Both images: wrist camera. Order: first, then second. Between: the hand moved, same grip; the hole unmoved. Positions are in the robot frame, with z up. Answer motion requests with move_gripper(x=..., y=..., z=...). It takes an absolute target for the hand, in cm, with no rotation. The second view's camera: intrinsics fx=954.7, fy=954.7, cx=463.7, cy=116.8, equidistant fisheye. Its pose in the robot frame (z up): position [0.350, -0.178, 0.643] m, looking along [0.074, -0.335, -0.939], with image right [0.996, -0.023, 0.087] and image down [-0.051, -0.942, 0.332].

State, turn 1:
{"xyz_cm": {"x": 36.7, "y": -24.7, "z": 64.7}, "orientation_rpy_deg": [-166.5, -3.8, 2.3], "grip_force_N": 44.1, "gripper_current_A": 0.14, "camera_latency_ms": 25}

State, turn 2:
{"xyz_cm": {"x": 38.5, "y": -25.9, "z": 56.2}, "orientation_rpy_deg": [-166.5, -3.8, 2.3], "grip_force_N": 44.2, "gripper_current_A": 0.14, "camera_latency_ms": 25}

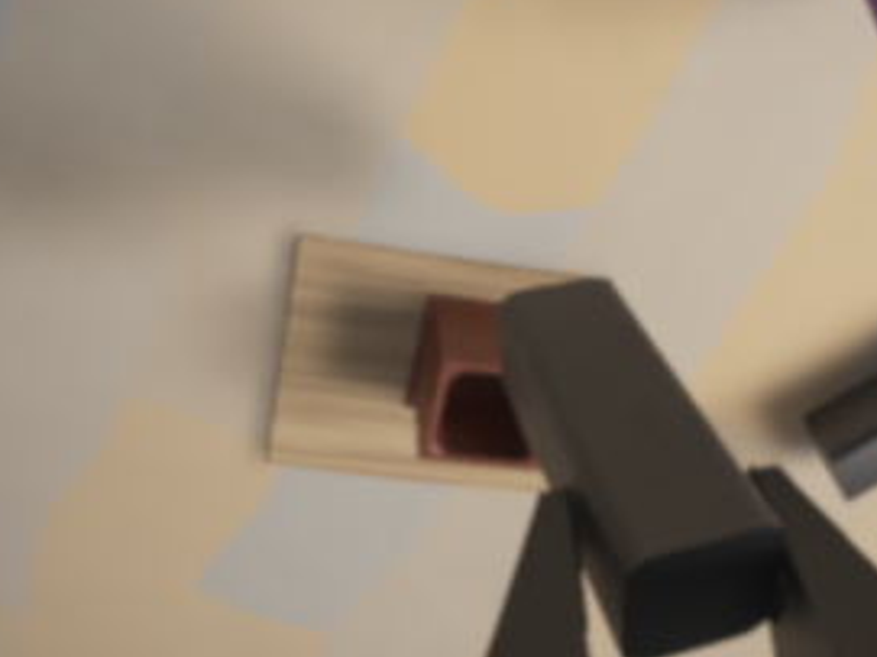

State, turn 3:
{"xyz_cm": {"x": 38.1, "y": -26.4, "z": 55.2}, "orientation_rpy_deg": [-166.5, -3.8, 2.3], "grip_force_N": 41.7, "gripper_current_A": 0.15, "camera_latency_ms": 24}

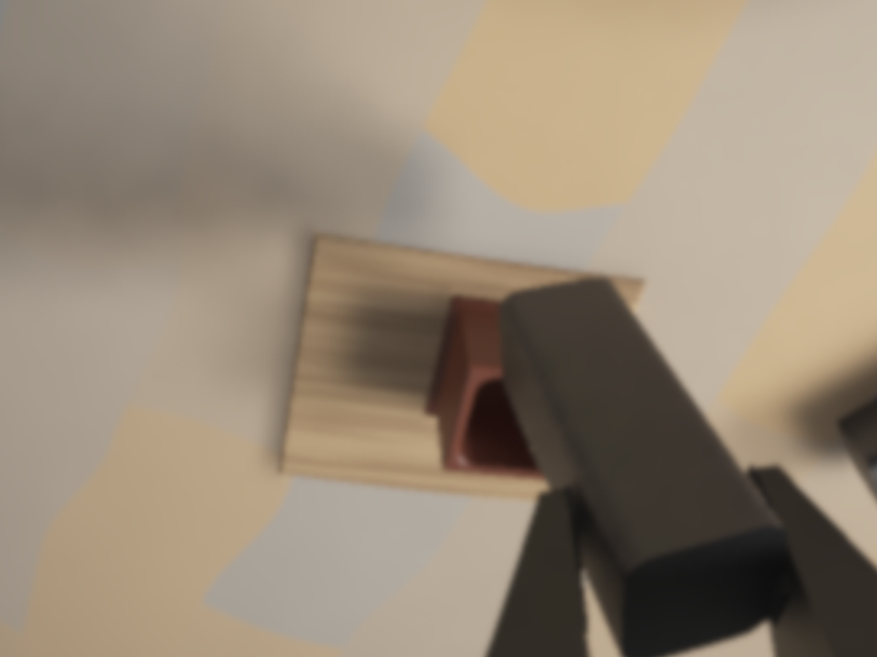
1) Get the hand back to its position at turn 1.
move_gripper(x=36.7, y=-24.7, z=64.7)
